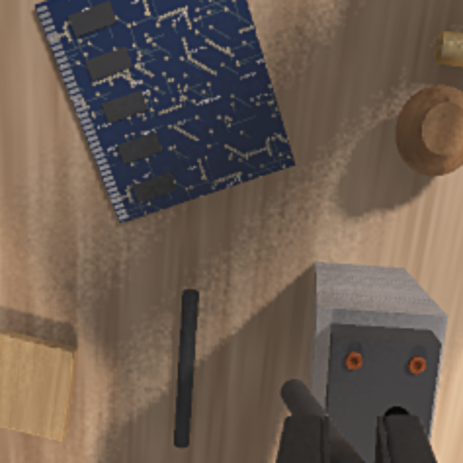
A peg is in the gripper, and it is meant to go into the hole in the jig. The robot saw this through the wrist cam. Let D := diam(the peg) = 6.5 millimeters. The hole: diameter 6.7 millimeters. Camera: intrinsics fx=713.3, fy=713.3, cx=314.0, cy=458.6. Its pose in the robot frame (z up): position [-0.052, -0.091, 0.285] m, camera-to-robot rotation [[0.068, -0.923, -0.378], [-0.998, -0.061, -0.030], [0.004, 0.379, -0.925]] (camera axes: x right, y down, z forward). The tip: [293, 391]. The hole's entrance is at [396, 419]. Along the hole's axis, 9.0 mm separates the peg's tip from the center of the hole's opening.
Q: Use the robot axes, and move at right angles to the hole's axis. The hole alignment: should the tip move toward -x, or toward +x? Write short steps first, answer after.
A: Move to the right ≈ 24.0 mm, along [0.22, -0.97, 0.00]
Move away from the viewer ≈ 14.0 mm, along [-0.97, -0.22, 0.00]
x: 24.0 × 0.22 + 14.0 × -0.97 = -8.3 mm
Answer: -x

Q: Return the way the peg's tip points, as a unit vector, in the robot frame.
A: [-0.05, 0.19, -0.98]

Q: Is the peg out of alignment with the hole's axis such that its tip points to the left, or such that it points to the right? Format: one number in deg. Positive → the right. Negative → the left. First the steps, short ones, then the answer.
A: Tip at [293, 391]
30 mm back along its center line: [318, 428]
If it were straight, that would be at [289, 435]
The difference has a component of 29.2 px to the right
At about 5.03 px/mm, that's 29.2 / 5.03 = 5.8 mm
Its back end leans asin(5.8 / 30) = 11° that way, so its tip points to the left
Answer: -11

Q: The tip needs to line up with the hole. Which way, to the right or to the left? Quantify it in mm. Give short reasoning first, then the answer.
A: Tip at [293, 391], hole at [396, 419]
Gap along the axis ≈ 9.0 mm
Pushed straight in, it lands at [294, 381]
Its miss has a component of 95.6 px to the left
Scale that way ≈ 3.98 px/mm
Offset = 95.6 / 3.98 = 24.0 mm
Answer: Right, 24.0 mm

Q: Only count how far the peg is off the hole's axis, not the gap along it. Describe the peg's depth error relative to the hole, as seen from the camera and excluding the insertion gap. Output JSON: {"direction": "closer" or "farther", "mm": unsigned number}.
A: {"direction": "closer", "mm": 14.0}

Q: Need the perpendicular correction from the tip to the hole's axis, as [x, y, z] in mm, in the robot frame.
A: [-8.3, -26.5, 0.0]
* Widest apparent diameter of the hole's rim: 27 px
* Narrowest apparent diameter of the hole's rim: 25 px
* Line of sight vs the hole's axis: 20°
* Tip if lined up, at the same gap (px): [400, 431]
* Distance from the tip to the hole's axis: 27.8 mm
